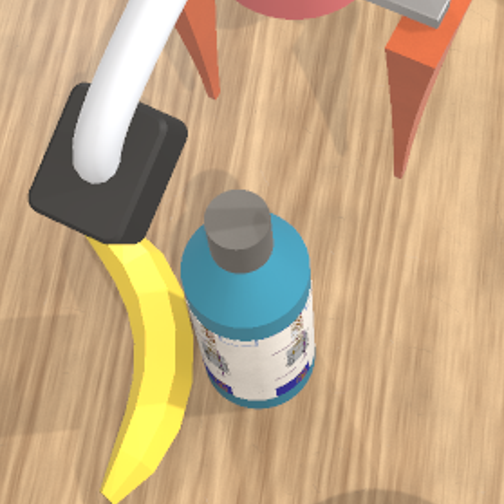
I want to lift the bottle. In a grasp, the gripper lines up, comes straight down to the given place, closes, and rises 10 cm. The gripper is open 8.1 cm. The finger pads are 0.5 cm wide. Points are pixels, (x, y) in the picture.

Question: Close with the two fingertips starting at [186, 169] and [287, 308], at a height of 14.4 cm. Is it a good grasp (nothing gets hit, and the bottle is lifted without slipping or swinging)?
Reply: Yes.
